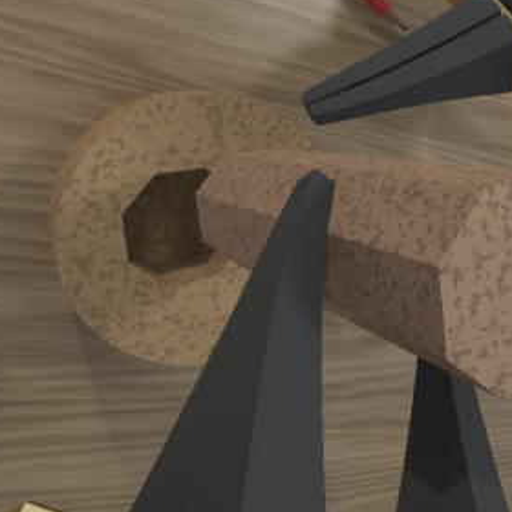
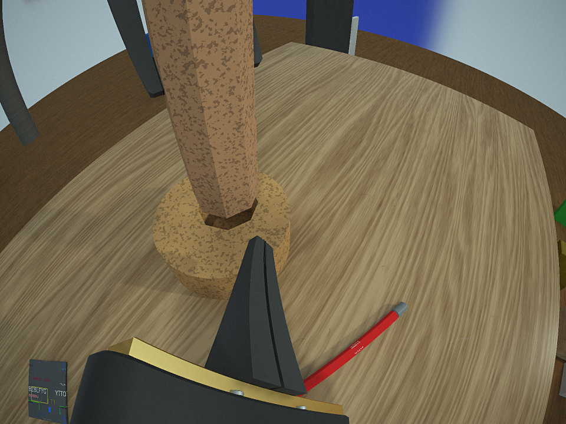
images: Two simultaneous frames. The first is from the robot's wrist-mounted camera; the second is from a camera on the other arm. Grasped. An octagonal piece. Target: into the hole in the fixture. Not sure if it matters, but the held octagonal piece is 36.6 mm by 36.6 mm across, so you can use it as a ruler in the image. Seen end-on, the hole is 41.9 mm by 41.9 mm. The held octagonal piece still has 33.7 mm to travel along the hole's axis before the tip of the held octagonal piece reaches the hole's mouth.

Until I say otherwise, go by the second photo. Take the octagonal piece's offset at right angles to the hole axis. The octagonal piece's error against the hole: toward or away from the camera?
Toward
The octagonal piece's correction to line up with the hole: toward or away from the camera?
Away
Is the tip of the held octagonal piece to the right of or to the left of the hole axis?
right
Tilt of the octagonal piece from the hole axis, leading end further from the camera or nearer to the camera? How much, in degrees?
5° further
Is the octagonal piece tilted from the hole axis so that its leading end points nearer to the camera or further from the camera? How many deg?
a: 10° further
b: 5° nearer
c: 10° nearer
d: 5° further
d
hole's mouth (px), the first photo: (187, 227)
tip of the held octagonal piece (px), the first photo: (254, 206)
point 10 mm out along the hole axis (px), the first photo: (194, 232)
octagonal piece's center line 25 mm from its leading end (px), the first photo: (285, 215)
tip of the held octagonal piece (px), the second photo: (226, 190)
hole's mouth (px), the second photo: (227, 205)
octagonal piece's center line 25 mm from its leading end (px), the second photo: (220, 161)
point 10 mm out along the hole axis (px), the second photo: (225, 195)
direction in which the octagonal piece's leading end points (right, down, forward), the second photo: [-0.03, 0.56, 0.83]
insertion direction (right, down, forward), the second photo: [0.01, 0.62, 0.78]
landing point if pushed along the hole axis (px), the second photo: (234, 224)
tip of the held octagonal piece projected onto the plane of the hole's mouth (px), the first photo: (225, 190)
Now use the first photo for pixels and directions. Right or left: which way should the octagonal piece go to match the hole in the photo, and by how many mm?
Left, 14 mm
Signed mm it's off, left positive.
-14 mm
